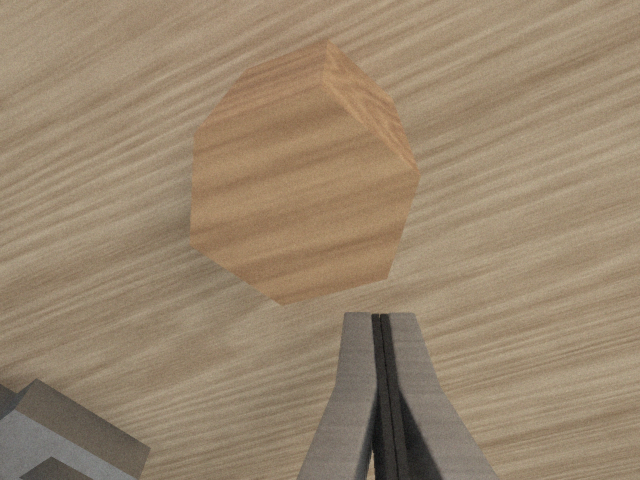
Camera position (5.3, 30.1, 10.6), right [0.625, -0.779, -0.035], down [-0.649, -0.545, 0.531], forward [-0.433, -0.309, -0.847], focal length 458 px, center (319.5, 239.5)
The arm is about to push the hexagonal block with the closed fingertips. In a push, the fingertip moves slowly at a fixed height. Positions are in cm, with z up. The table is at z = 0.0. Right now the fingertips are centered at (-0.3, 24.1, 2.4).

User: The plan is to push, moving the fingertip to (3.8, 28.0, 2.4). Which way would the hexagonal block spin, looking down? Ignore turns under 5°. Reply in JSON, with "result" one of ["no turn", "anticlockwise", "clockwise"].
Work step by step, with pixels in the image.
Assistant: The push goes from (377, 346) to (371, 119).
In the image, it goes mostly up.
The center of mass is at (306, 160). Projected to the push's height, it's at (306, 165).
The push's line passes right of the center of mass.
Pushing up, right of the center of mass, turns it counterclockwise.
Answer: {"result": "anticlockwise"}
